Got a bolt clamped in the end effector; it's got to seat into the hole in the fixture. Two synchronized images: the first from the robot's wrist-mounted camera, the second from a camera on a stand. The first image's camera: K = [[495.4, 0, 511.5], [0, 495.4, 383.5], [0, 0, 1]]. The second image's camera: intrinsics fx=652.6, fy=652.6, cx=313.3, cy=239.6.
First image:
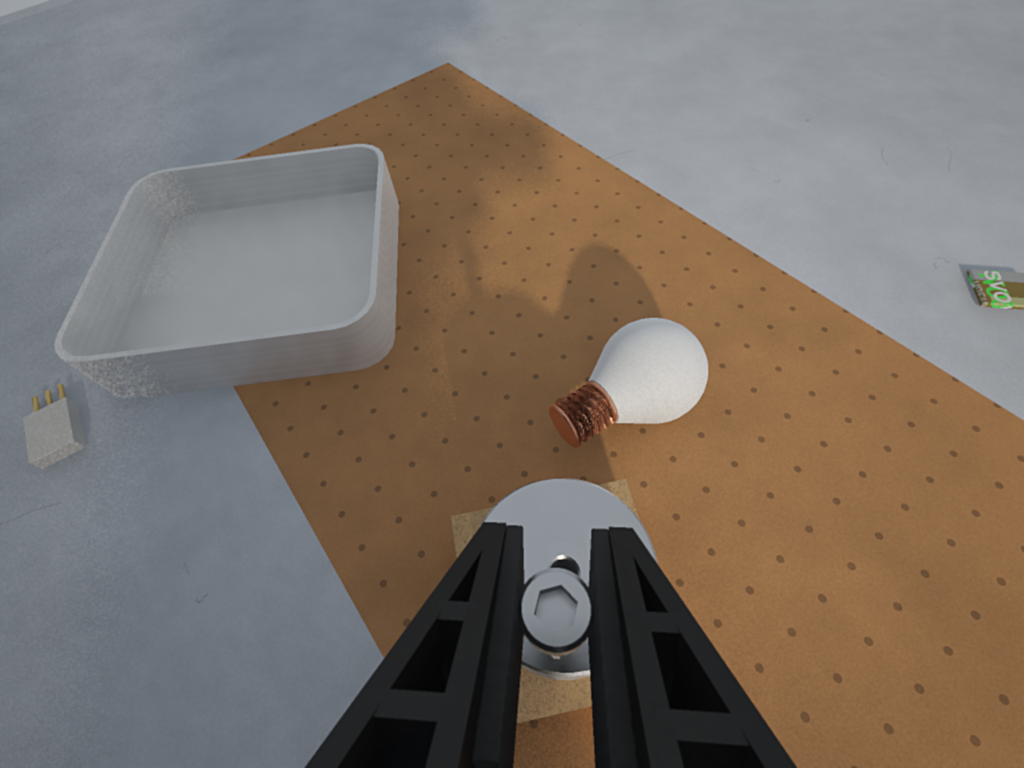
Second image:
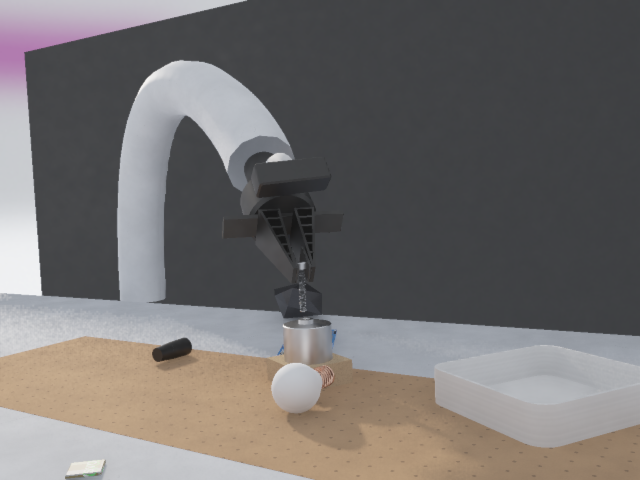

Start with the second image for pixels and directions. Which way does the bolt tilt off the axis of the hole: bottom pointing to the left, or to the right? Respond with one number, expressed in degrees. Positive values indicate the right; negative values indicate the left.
0.0

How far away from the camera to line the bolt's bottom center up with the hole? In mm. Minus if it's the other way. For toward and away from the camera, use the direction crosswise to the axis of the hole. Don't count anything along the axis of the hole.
-14

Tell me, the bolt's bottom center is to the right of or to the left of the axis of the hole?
left

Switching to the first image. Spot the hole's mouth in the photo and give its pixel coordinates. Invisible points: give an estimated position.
[563, 572]

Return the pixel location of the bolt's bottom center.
[555, 641]

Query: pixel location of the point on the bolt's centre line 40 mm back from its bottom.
[556, 612]

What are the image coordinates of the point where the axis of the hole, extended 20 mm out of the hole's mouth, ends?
[565, 549]

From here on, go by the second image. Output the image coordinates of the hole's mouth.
[305, 319]

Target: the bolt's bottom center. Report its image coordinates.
[303, 310]

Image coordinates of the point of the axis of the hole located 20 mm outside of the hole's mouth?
[304, 296]

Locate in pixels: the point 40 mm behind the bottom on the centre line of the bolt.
[301, 266]

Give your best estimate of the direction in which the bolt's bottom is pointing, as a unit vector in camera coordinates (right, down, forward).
[0.04, 1.00, 0.07]

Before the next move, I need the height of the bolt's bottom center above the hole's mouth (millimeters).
5 mm

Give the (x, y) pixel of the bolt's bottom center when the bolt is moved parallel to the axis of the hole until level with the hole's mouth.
[303, 316]

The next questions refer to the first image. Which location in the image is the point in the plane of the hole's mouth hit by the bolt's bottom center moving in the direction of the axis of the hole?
[555, 643]

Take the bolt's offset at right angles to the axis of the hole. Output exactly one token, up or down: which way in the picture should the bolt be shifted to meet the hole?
up

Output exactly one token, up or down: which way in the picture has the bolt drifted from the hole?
down
